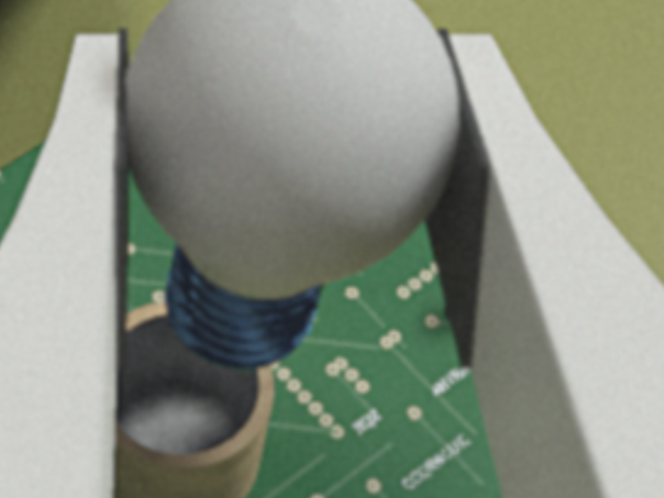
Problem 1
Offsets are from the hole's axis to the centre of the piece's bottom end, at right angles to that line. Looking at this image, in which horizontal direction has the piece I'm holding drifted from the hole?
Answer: To the right.

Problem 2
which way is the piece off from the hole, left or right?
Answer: right

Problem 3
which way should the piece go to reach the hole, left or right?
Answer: left

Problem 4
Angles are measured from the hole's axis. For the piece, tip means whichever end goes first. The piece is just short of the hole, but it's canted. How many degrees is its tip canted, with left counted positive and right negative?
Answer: +3°

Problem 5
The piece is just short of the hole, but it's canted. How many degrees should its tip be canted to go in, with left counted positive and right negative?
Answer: -3°

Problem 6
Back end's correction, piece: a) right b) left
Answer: b

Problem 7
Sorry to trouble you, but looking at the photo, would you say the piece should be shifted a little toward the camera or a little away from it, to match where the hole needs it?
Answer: toward

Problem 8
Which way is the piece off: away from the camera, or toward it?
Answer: away

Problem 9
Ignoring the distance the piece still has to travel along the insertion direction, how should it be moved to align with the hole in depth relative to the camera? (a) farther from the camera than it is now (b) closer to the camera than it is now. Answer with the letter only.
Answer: b
